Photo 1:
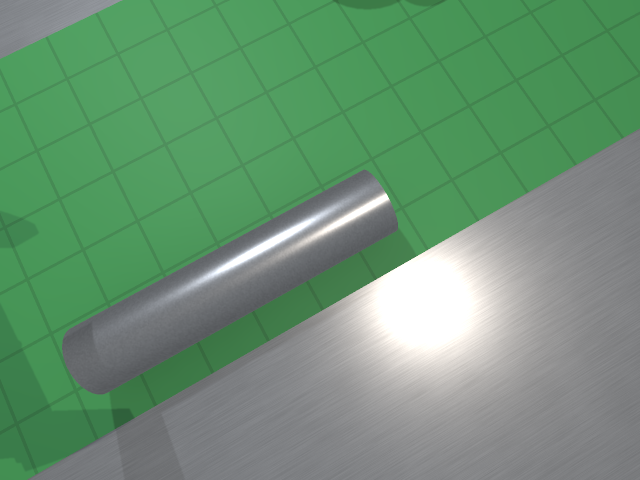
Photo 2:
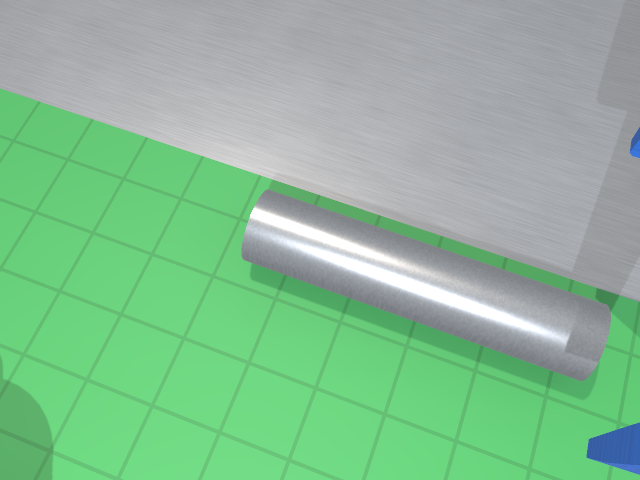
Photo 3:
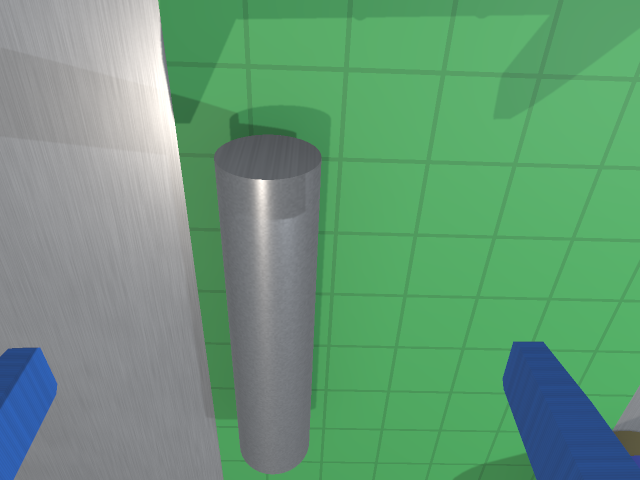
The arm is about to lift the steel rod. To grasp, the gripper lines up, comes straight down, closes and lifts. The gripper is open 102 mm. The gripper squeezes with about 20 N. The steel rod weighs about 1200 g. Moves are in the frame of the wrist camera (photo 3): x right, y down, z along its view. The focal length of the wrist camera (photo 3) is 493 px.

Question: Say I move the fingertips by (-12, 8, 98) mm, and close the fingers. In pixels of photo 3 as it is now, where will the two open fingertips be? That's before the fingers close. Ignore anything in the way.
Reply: (149, 326) and (391, 323)

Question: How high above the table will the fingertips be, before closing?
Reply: 16 mm

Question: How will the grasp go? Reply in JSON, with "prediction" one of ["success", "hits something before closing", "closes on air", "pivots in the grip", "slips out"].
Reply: {"prediction": "success"}

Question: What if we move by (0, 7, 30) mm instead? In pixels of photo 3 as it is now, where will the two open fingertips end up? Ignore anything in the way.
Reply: (106, 364) and (467, 359)

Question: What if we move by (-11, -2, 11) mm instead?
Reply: (27, 347) and (443, 342)

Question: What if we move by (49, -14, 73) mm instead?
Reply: (288, 279) and (564, 275)

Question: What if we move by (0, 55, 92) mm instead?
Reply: (172, 442) and (422, 439)

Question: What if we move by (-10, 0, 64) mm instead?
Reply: (121, 319) and (410, 315)

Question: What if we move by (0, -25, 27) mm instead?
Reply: (102, 251) and (470, 246)
